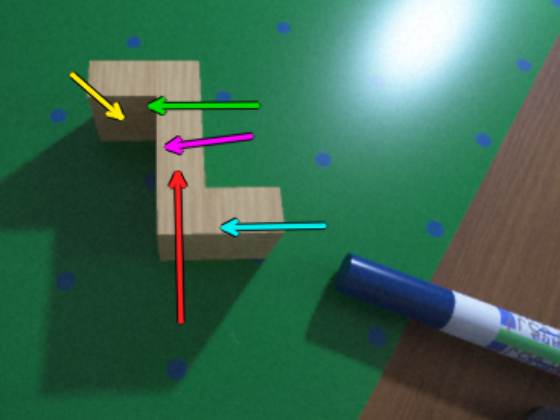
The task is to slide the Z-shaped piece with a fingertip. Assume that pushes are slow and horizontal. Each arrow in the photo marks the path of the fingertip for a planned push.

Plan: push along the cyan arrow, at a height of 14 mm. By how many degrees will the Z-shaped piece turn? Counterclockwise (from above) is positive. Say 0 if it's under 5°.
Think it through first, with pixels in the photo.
The push goes from (324, 225) to (223, 227).
In the photo, it goes mostly left.
The center of mass is at (179, 161).
The push's line passes below the center of mass.
Pushing left, below the center of mass, turns it clockwise.
Answer: -20
